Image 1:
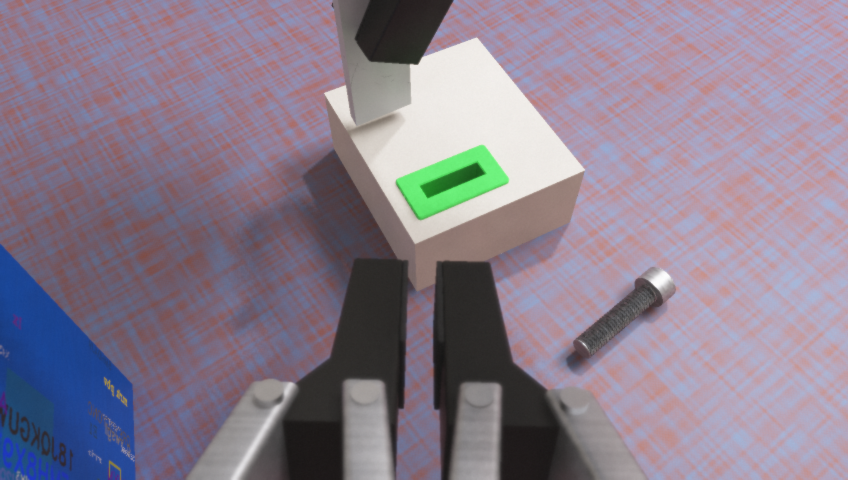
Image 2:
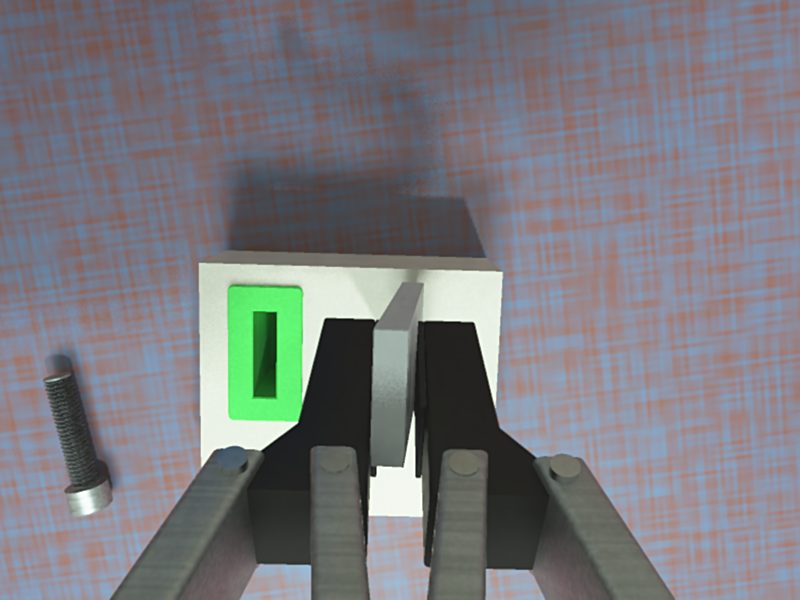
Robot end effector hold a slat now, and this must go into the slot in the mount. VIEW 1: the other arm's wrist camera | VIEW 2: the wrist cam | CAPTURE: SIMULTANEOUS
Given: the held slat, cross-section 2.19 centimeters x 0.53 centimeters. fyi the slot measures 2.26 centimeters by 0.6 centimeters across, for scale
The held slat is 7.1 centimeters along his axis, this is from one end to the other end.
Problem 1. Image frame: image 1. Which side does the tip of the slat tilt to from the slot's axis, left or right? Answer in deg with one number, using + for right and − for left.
0.0

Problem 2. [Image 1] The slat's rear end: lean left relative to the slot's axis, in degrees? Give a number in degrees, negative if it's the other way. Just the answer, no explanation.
0.0

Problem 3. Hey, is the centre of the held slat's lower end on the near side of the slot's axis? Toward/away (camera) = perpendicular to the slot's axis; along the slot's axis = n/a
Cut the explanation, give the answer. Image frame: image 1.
No

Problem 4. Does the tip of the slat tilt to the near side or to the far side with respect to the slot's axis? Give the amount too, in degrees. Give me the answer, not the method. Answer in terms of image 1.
5.0° to the far side

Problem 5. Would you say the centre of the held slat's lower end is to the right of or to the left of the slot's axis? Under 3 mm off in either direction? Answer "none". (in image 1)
Left

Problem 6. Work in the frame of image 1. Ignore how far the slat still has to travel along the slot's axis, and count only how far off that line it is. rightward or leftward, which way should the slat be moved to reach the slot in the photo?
rightward
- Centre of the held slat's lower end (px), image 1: [381, 110]
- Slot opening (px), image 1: [452, 179]
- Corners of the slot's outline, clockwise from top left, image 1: [419, 185], [476, 161], [485, 173], [427, 197]
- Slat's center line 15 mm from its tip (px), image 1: [378, 82]
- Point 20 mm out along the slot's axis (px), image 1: [454, 140]
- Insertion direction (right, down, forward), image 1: [0.01, 0.55, 0.84]
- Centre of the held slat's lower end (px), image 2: [411, 326]
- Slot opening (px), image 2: [264, 355]
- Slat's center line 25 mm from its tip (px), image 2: [406, 344]
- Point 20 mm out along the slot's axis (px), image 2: [250, 375]
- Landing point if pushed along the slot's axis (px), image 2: [411, 323]
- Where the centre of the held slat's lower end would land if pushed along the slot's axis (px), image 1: [381, 117]

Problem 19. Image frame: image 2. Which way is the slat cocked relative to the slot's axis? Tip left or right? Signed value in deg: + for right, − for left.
+4.4

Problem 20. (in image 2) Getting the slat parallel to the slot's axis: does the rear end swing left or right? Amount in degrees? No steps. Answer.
4.4° right

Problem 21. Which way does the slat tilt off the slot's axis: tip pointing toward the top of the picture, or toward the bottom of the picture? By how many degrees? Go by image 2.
2.3° down
